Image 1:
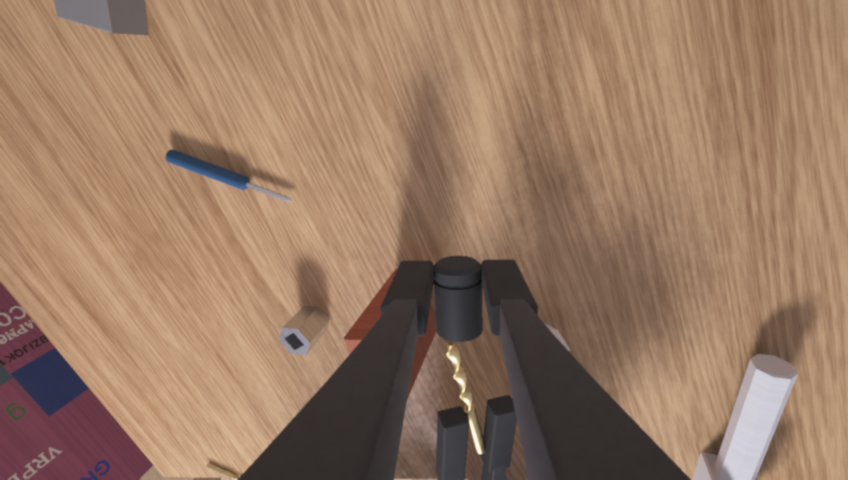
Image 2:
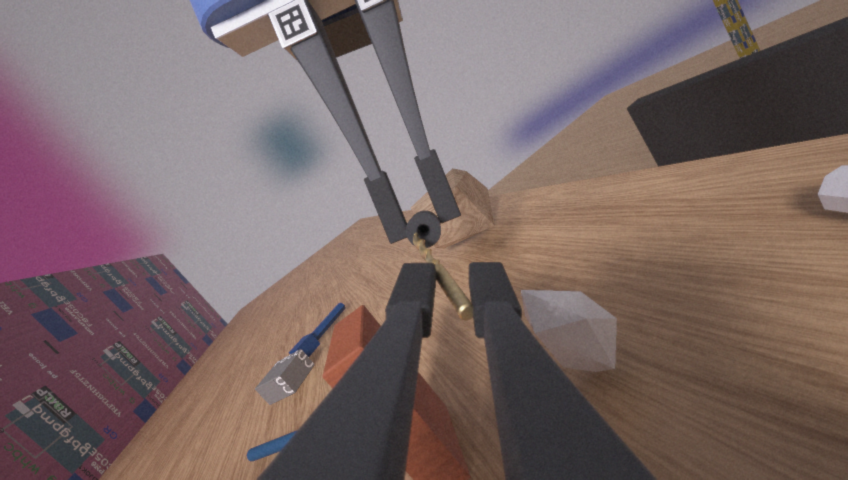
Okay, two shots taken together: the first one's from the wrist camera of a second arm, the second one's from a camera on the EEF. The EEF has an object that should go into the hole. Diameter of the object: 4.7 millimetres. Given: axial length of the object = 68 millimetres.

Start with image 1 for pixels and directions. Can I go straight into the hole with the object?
Not yet. Tilt the object's back end 10° to the left and 15° toward the viewer, pivoting on its leading end. Move the object 3.7 mm to the right and 1.2 mm toward the viewer. Then slide it straight in.

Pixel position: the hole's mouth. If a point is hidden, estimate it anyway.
(459, 329)

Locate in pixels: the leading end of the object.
(449, 341)

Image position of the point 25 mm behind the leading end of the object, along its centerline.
(462, 386)

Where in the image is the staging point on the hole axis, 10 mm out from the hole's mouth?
(460, 354)

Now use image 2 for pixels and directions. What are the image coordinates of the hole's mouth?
(423, 230)

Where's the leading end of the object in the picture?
(416, 237)

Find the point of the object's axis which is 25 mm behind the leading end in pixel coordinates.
(429, 257)

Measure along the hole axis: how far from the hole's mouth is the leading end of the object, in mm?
5.3 mm

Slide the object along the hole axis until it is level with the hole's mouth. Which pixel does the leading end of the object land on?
(416, 236)

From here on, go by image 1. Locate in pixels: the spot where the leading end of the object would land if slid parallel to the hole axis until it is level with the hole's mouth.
(448, 327)

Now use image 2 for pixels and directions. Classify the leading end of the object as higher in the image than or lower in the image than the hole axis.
Lower

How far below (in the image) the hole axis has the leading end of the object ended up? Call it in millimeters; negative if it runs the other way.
2.4
